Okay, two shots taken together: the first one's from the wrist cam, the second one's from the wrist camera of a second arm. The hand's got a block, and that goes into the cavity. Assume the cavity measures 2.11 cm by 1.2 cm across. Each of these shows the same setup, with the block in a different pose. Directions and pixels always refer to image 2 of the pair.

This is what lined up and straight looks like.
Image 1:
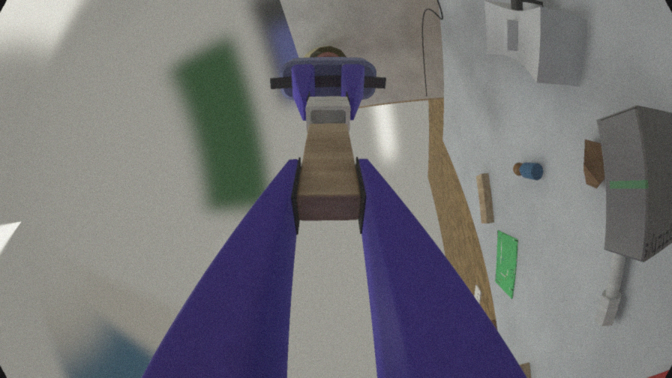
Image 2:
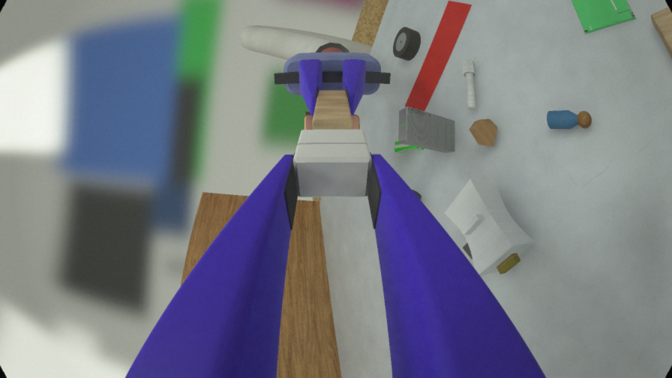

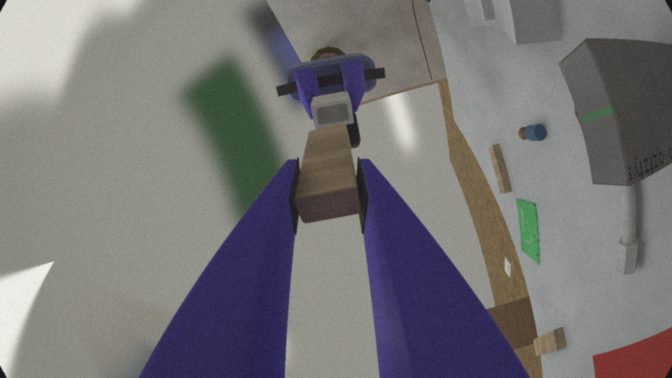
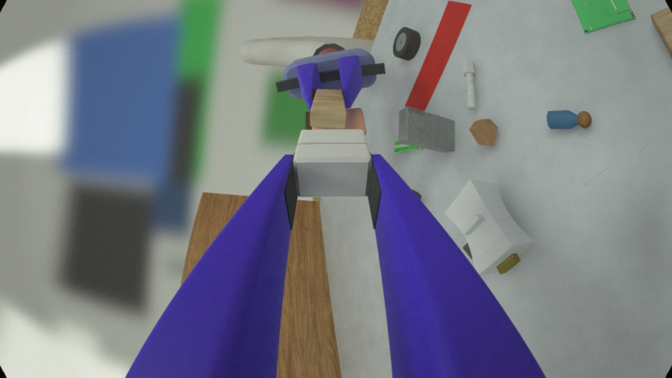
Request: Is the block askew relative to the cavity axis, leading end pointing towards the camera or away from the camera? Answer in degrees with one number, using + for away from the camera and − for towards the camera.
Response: -2.8

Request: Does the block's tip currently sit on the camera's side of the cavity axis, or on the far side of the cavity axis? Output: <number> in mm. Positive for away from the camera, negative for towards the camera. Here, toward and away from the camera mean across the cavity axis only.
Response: 0

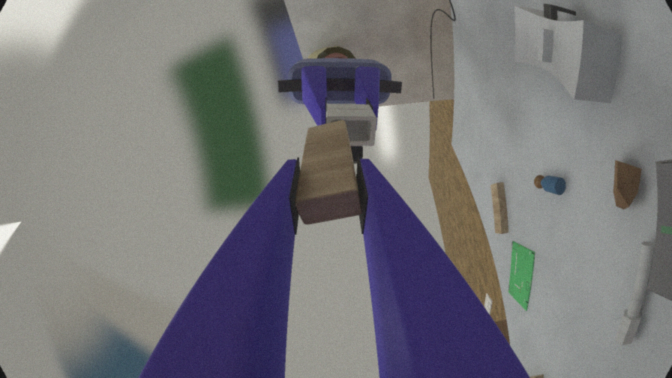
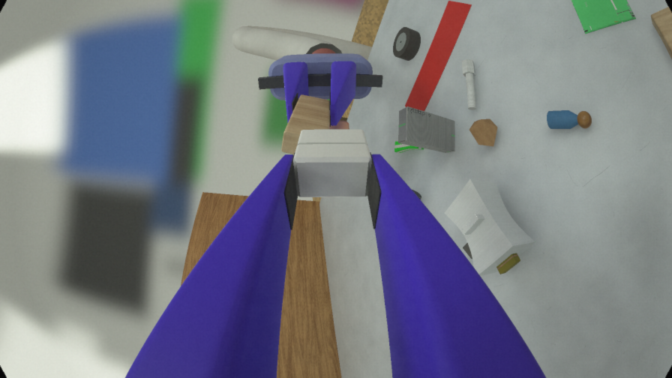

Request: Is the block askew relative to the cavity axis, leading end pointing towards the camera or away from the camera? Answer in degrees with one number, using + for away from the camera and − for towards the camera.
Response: 0.0

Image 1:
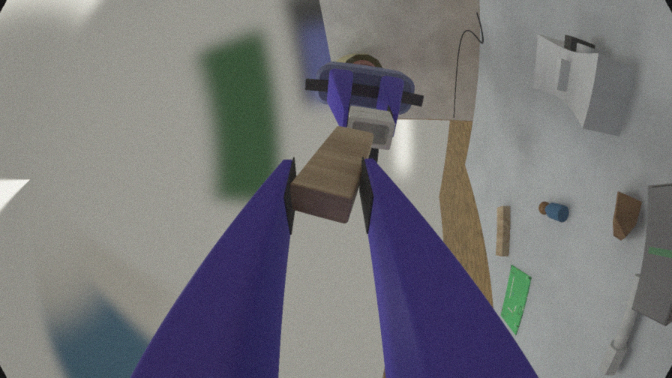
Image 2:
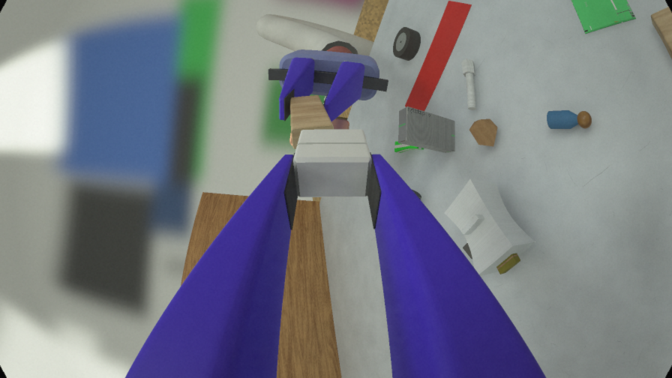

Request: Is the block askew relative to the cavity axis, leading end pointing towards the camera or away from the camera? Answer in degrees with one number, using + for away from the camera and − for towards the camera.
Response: -2.2

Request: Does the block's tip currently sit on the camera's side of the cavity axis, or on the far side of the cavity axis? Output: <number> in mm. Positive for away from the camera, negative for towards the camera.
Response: 1

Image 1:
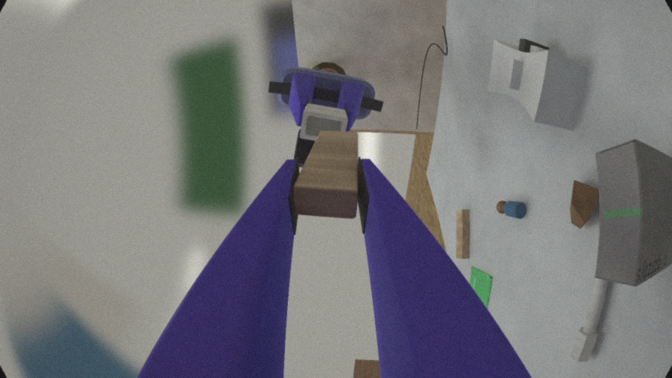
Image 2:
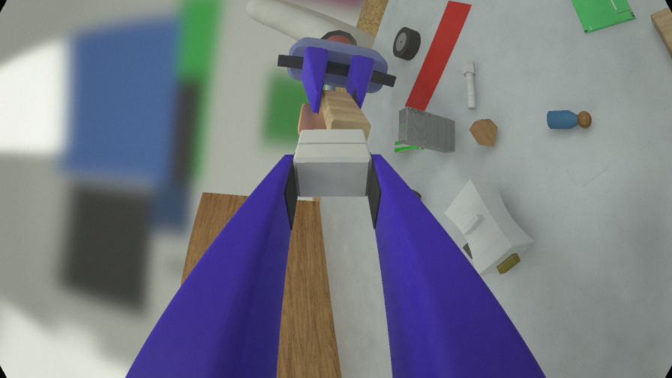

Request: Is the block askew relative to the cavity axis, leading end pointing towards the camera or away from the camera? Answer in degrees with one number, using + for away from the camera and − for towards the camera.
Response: 0.6

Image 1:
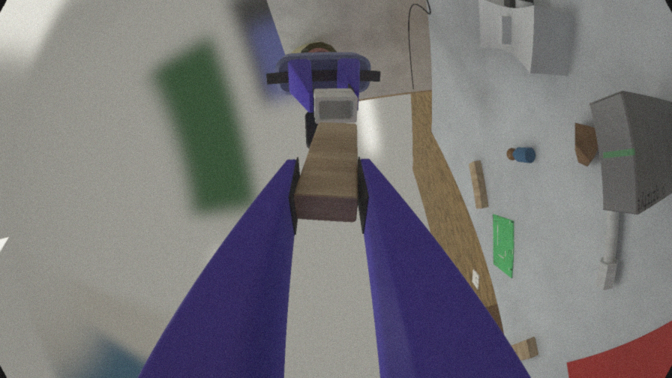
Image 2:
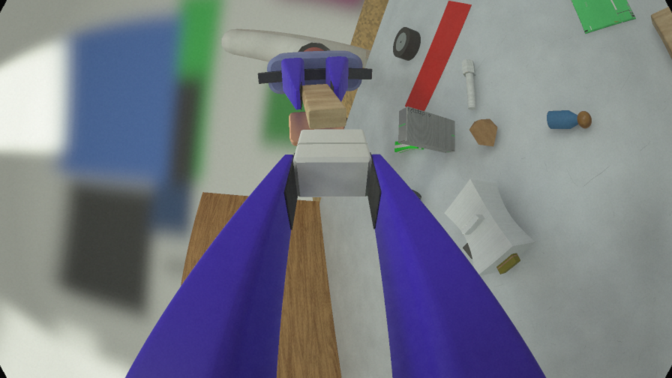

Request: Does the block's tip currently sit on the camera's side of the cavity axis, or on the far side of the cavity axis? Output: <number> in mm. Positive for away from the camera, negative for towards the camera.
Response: -3
